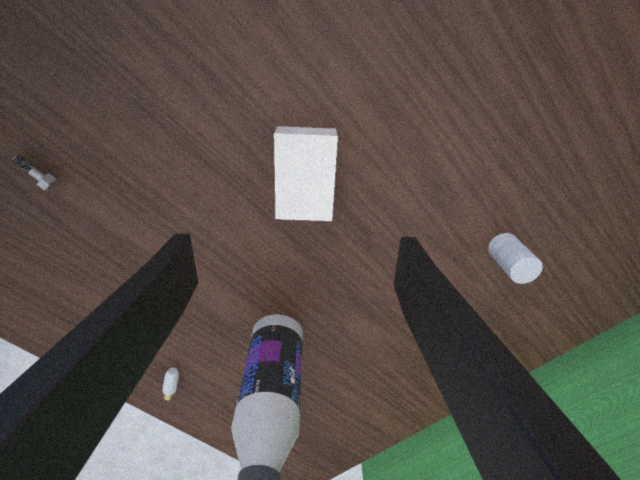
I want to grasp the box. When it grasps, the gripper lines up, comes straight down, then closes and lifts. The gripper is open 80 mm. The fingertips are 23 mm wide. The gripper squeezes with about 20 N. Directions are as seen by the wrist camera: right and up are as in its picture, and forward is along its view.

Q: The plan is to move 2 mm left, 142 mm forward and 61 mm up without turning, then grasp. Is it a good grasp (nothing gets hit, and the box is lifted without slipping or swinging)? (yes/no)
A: yes
